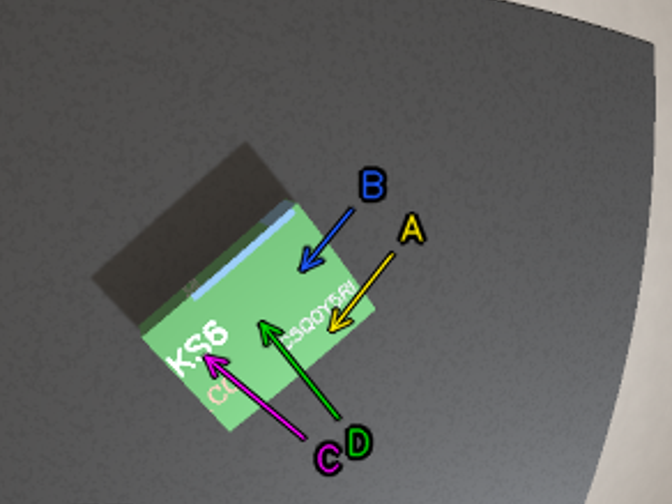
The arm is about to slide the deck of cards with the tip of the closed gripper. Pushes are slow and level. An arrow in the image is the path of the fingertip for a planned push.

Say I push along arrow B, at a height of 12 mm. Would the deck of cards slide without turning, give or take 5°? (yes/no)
yes
